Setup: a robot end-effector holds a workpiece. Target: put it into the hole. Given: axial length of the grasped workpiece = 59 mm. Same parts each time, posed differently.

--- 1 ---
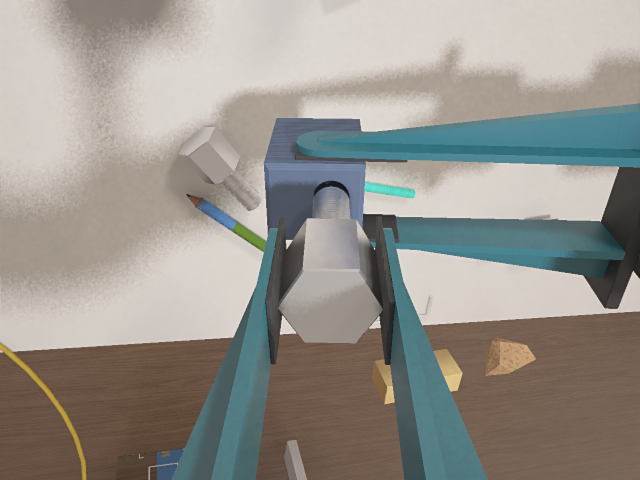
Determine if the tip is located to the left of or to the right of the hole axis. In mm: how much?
0.0 mm

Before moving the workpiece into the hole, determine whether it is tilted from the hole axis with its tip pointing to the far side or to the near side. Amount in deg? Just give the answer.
0 degrees
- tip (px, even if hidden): [331, 201]
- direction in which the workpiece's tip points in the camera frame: [0.02, -0.53, 0.85]
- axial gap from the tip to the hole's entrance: 3.7 mm

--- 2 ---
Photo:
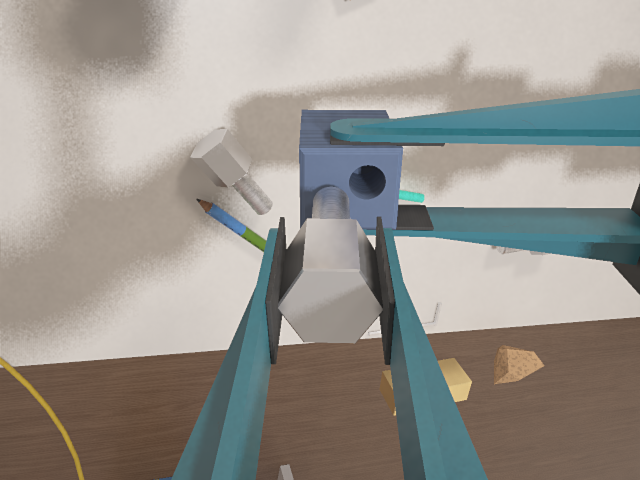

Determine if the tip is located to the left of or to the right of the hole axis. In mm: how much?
left, 13.6 mm

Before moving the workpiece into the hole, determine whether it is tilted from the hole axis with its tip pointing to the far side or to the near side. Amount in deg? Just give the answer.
near side, 2 degrees
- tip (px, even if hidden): [331, 201]
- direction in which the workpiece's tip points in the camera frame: [0.02, -0.53, 0.85]
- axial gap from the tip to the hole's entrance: 2.4 mm

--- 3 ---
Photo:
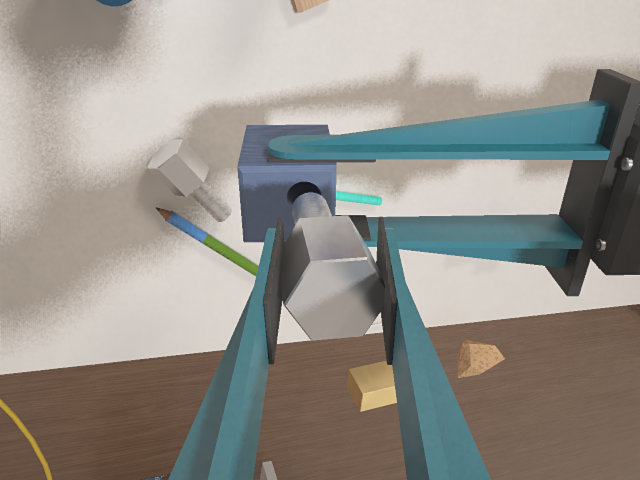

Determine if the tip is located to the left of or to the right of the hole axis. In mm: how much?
right, 1.6 mm

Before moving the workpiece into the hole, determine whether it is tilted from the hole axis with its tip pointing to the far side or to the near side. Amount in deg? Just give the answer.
far side, 2 degrees
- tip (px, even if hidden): [309, 208]
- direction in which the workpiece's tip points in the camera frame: [-0.14, -0.46, 0.88]
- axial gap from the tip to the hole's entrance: 9.0 mm
